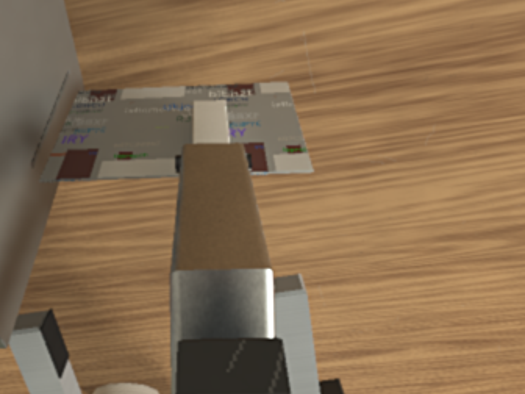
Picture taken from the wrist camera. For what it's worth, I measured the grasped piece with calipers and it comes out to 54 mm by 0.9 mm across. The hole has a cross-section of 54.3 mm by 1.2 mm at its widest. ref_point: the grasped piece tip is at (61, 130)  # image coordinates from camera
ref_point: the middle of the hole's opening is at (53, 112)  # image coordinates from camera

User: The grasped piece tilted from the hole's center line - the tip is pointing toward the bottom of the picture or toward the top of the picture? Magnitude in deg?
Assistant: 1° down
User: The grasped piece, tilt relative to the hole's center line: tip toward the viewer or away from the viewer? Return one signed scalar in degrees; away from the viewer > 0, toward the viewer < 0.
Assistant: 2
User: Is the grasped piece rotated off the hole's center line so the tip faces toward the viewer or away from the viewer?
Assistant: away
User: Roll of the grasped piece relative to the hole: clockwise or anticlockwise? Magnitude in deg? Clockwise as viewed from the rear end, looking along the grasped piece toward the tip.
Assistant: 4° clockwise
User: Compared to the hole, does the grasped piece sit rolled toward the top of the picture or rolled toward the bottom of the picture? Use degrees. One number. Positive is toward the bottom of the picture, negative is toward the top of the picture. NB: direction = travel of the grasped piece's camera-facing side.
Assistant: -4
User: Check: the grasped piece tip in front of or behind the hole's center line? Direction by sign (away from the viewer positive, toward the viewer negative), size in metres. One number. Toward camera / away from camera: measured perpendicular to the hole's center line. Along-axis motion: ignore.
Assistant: -0.0012
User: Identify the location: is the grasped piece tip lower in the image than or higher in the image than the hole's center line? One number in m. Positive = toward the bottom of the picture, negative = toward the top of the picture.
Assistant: 0.0066
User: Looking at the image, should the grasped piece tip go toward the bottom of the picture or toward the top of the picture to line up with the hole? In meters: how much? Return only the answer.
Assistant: 0.0066 m up
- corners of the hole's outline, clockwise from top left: (68, 71), (69, 74), (33, 164), (32, 161)
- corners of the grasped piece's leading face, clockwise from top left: (77, 92), (78, 94), (40, 179), (40, 177)
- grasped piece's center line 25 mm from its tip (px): (129, 127)
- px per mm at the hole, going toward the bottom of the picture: 2.7
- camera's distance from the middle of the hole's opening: 17.0 cm
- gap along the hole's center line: 0.0034 m
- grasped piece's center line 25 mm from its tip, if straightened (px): (130, 129)
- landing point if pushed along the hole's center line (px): (52, 130)
